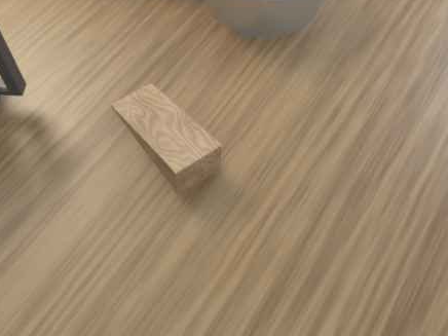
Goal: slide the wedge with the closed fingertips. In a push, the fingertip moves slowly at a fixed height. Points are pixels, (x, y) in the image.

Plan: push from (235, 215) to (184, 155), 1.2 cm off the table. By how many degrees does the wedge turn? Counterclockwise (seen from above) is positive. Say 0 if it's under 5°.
0
